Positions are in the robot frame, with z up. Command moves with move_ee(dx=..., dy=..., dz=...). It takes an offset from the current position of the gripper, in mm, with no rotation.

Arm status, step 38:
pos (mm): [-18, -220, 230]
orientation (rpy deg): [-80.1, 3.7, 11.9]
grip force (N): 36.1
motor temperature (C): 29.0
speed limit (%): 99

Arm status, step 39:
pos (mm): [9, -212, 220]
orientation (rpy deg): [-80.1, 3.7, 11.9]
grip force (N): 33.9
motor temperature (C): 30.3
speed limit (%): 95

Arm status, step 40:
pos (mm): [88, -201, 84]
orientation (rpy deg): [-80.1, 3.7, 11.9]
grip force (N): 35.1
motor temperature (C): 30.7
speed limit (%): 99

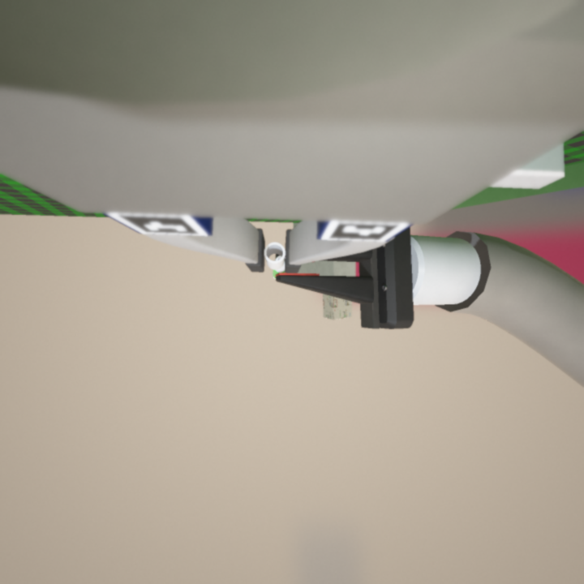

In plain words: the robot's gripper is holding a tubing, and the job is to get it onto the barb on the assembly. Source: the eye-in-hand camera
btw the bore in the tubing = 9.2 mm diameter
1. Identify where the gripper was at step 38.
[-18, -220, 230]
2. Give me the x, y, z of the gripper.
[88, -201, 84]
